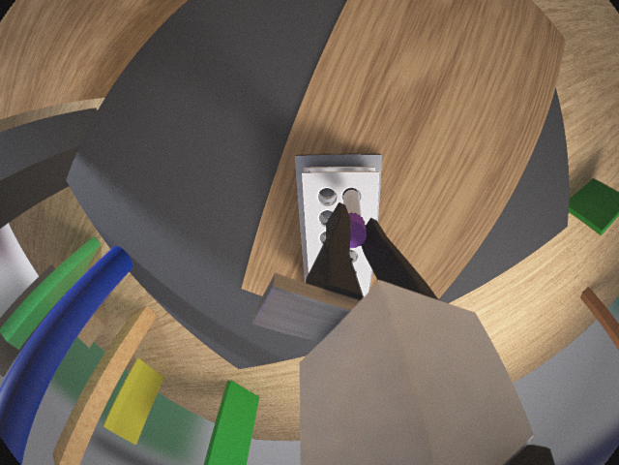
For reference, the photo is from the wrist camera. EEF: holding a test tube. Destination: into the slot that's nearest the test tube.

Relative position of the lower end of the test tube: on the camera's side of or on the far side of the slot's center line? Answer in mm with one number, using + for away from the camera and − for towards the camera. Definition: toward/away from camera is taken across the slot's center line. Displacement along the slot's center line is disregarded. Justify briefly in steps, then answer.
Tip at (351, 197), slot at (351, 196)
Gap along the axis ≈ 9.7 mm
Pushed straight in, it lands at (350, 193)
Its miss has a component of 3.1 px towards the camera
Scale that way ≈ 1.04 px/mm
Offset = 3.1 / 1.04 = 3.0 mm
=> -3.0

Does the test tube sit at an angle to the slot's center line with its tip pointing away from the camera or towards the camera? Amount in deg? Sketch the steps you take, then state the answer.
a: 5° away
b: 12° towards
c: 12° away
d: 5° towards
If it were straight, the test tube would be seen about 21° from end-on
It's seen about 16° from end-on
Its back end leans 21 - 16 = 5° towards the camera, so its tip points away from the camera
=> a
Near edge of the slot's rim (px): (348, 188)
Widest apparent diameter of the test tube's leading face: 14 px
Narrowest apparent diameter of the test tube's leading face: 14 px
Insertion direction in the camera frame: [0.06, -0.47, 0.88]
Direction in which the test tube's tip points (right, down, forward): [0.16, -0.41, 0.90]
